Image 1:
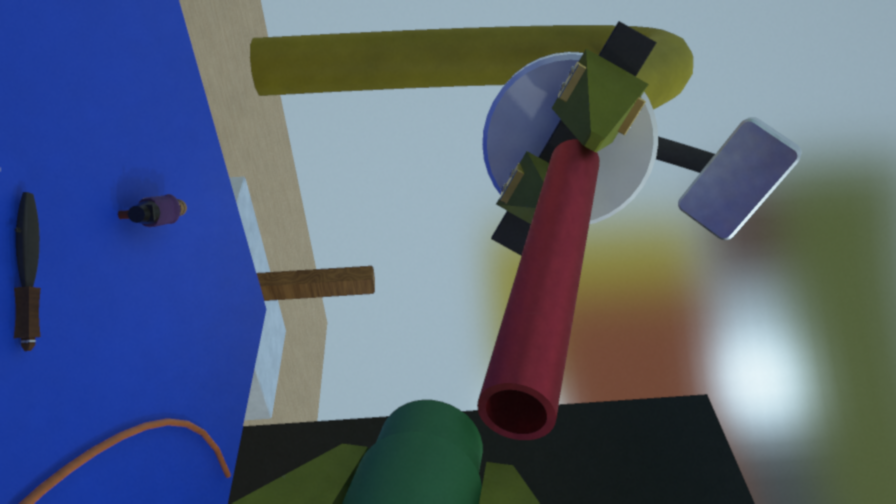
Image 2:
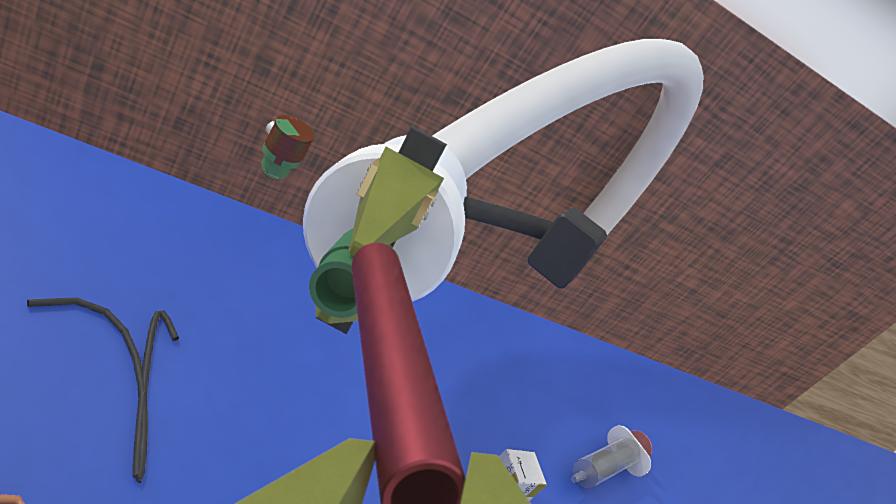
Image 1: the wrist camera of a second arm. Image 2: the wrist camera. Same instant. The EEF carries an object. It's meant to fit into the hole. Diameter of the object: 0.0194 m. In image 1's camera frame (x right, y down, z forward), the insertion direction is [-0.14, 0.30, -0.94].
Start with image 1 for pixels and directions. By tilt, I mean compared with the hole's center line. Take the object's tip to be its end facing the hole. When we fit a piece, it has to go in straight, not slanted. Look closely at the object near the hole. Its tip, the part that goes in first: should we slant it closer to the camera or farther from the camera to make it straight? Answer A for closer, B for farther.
A

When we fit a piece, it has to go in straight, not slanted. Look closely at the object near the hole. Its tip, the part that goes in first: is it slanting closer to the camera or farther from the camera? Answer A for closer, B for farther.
B

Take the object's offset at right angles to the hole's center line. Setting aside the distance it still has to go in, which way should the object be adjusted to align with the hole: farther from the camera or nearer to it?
Farther

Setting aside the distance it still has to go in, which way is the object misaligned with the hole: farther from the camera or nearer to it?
Nearer

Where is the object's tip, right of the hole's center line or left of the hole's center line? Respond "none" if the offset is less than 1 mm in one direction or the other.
right
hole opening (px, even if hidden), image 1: (431,445)
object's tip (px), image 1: (516,412)
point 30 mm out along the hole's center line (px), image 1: (448,385)
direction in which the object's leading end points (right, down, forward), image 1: [-0.25, 0.55, -0.80]
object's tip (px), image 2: (375,265)
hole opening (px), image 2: (338,290)
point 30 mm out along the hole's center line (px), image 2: (316,319)
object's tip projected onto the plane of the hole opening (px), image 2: (378,261)
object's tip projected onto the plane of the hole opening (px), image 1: (515,422)
